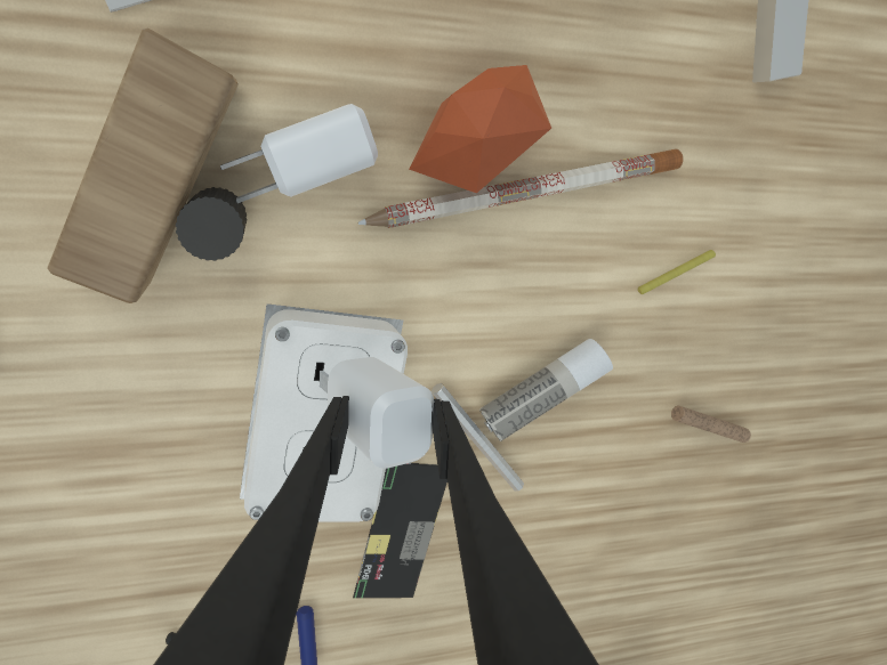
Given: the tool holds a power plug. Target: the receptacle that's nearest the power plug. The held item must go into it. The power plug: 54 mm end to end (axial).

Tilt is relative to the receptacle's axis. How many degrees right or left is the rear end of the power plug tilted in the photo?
15° right.
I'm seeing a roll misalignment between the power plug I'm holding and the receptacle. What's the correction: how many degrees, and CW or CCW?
8° CW
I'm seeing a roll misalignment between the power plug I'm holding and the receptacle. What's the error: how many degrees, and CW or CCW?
8° CCW
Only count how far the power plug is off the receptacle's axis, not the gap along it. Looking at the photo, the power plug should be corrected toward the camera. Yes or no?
No
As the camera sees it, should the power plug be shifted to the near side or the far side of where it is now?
the far side
